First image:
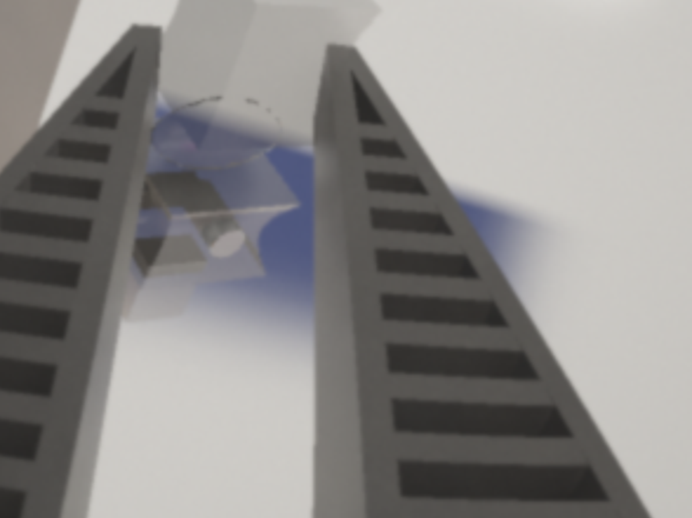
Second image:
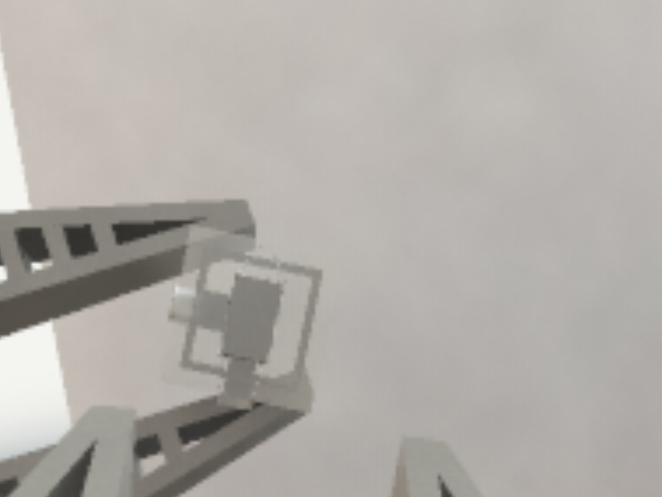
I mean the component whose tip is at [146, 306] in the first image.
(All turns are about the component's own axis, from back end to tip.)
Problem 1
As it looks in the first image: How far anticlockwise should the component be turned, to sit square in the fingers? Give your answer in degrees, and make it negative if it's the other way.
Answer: -30
